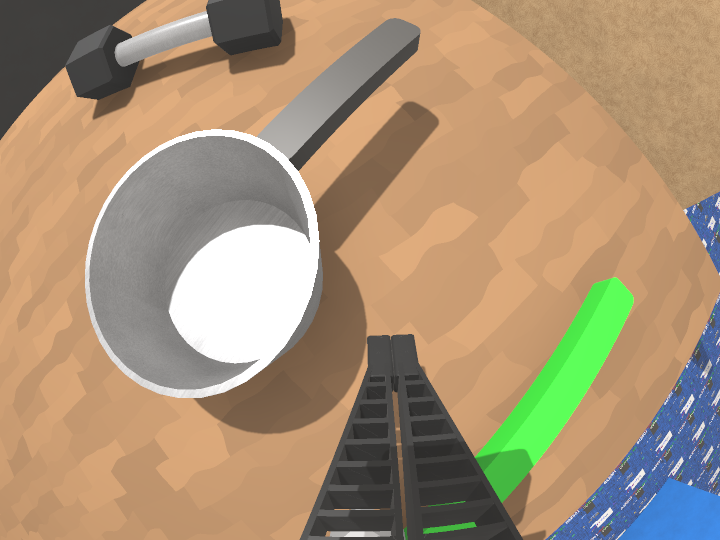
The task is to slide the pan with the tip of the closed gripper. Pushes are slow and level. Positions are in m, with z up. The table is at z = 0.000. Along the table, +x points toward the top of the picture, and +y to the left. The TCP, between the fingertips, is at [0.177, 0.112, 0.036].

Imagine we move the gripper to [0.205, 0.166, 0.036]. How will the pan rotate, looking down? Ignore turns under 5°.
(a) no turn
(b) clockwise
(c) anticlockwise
a
